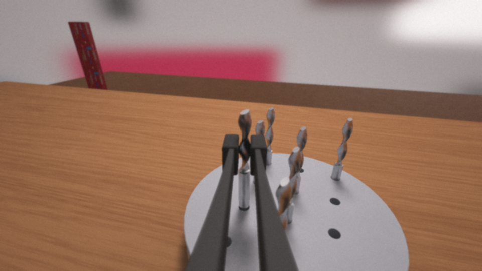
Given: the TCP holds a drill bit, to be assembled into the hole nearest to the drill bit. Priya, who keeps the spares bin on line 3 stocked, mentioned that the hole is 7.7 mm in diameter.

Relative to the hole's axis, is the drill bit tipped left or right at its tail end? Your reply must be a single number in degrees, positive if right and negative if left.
0
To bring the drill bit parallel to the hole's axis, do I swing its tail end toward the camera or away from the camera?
Away
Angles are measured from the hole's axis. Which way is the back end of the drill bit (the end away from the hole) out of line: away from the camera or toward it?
Toward it
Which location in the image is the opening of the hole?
(244, 206)
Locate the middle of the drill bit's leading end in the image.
(244, 204)
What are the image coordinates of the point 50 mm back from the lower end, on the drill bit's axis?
(244, 147)
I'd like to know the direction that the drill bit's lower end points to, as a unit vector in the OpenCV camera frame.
[-0.01, 0.85, 0.53]
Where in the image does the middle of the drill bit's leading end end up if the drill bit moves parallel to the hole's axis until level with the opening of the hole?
(244, 207)
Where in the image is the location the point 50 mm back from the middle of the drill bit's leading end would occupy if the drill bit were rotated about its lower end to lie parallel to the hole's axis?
(245, 143)
